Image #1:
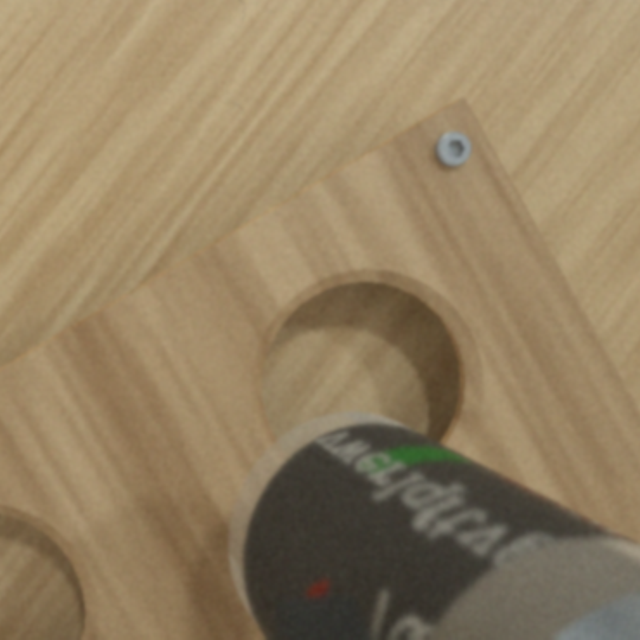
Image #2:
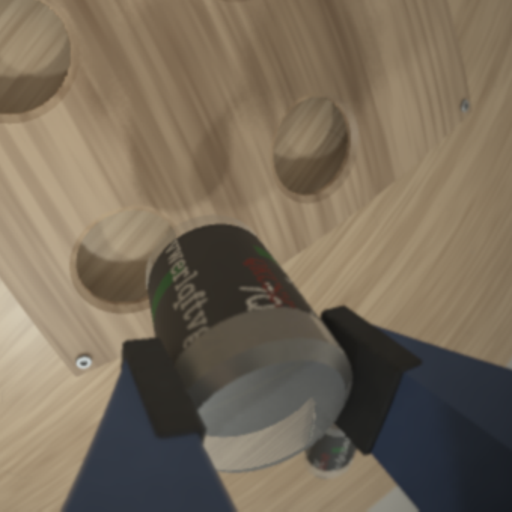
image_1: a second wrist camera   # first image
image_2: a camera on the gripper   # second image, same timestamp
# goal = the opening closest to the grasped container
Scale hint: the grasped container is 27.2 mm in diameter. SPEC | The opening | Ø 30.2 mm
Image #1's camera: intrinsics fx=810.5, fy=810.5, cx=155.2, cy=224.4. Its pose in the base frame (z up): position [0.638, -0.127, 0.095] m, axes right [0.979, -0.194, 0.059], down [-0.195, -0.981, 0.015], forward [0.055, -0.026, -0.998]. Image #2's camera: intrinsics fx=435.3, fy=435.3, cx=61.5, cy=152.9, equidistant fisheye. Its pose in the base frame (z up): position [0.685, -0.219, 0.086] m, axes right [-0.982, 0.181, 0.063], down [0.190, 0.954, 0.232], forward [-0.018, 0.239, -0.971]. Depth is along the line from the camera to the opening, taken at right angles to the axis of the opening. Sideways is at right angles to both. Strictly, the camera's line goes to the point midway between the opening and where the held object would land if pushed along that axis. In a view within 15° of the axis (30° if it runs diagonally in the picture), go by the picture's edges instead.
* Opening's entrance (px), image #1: (368, 387)
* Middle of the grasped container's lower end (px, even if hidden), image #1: (337, 526)
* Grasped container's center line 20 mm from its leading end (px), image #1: (433, 611)
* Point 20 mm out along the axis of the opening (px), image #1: (422, 423)
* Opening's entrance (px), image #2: (130, 263)
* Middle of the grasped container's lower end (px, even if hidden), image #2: (204, 267)
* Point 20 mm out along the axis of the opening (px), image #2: (148, 301)
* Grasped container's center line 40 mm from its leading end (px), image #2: (255, 390)
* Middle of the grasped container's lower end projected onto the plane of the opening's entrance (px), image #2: (173, 226)
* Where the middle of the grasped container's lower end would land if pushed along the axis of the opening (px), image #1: (290, 462)
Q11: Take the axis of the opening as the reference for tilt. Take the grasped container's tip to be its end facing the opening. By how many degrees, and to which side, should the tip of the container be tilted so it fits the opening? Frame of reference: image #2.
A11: 7° to the left
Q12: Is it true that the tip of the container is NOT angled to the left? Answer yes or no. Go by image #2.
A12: yes
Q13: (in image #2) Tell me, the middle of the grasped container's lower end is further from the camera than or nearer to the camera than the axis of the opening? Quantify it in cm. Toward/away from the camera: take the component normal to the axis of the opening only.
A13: Nearer, 0.3 cm
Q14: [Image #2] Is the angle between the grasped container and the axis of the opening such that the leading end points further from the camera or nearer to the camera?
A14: Further
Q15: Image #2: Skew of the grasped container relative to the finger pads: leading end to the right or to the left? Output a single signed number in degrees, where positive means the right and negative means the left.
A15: 9
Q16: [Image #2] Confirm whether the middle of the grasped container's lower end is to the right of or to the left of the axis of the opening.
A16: Right
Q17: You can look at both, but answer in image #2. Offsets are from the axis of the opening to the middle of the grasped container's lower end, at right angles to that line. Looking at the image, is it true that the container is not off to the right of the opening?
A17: No
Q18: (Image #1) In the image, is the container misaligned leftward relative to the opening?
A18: Yes
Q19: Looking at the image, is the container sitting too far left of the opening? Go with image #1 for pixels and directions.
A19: Yes
